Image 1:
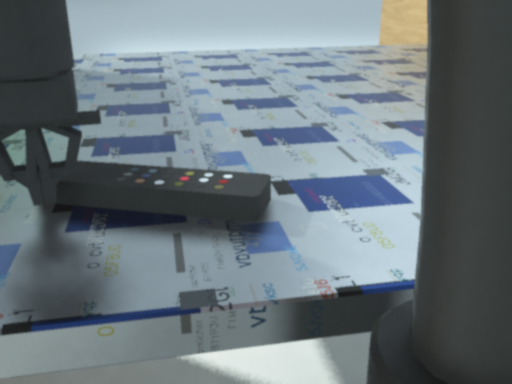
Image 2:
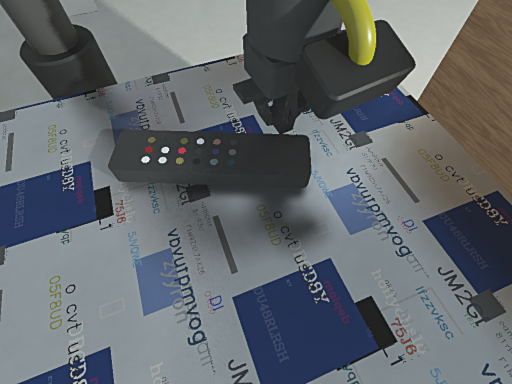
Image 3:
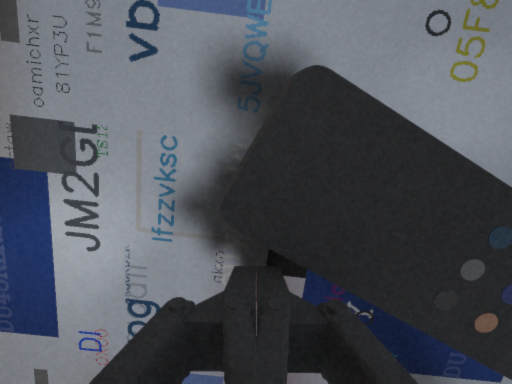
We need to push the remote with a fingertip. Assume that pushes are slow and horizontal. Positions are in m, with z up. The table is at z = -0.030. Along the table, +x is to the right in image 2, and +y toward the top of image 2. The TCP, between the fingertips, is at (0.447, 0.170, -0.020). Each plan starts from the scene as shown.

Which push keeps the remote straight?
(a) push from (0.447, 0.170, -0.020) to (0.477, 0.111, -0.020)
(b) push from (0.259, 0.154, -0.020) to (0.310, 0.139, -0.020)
(b)

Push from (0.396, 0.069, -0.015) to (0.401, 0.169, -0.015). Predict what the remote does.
It slides, and turns counterclockwise by about 40° (seen from above).

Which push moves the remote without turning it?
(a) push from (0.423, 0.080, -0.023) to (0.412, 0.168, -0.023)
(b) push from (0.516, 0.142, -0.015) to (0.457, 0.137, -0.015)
(b)

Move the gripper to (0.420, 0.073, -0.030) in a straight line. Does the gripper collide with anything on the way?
Yes

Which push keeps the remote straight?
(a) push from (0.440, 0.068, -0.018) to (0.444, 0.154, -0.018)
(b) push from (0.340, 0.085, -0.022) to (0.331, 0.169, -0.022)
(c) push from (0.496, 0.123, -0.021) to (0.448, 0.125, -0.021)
(c)

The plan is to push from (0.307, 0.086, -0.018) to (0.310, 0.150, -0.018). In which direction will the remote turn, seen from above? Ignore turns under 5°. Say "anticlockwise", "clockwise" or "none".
clockwise

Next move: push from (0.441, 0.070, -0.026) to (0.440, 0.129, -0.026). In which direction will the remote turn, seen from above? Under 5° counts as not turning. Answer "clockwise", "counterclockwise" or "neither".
counterclockwise

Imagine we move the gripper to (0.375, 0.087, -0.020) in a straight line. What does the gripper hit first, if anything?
The remote

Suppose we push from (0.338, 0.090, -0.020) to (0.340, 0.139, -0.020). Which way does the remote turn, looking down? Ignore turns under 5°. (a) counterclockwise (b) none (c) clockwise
c

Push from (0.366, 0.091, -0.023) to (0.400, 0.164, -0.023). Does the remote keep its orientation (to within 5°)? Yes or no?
No
